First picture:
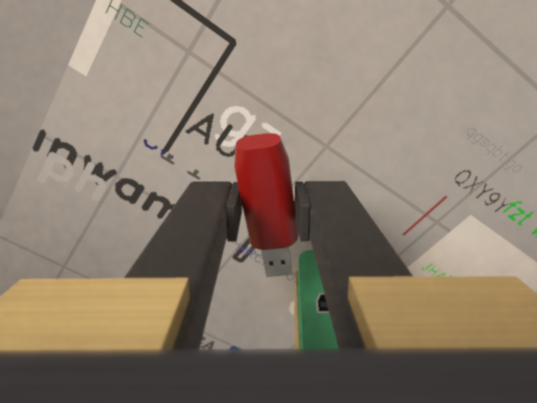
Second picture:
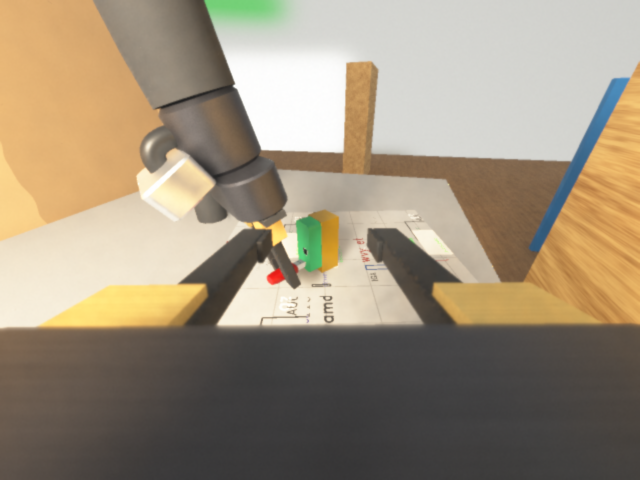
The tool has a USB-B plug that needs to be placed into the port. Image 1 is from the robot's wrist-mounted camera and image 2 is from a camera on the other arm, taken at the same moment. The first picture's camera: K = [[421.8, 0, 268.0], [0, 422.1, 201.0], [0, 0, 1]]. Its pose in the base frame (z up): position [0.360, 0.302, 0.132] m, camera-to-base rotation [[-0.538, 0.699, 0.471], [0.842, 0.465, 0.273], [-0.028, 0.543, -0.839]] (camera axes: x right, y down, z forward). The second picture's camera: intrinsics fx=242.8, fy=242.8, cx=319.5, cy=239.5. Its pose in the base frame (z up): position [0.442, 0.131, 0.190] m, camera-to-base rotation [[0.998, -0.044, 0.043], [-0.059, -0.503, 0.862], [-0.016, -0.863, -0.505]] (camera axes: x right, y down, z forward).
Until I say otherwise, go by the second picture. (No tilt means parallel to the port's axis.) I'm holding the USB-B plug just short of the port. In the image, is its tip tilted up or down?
Up
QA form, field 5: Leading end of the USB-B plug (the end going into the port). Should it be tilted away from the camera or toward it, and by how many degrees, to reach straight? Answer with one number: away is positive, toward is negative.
-7°
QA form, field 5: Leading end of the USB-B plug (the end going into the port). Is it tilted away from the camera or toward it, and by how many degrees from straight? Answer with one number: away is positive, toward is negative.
7°
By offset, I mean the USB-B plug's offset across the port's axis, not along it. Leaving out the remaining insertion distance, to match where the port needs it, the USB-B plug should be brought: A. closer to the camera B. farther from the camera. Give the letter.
B
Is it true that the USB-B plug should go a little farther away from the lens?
Yes
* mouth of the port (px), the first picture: (330, 302)
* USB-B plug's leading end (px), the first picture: (279, 268)
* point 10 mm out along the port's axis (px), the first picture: (332, 280)
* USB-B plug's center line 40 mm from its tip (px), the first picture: (260, 154)
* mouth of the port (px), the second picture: (305, 251)
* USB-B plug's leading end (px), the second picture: (303, 263)
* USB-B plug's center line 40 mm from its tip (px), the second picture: (272, 278)
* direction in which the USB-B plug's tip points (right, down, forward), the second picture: [0.72, -0.34, 0.60]
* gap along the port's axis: 13.8 mm
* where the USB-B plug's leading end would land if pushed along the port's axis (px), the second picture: (313, 258)
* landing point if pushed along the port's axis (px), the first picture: (278, 300)
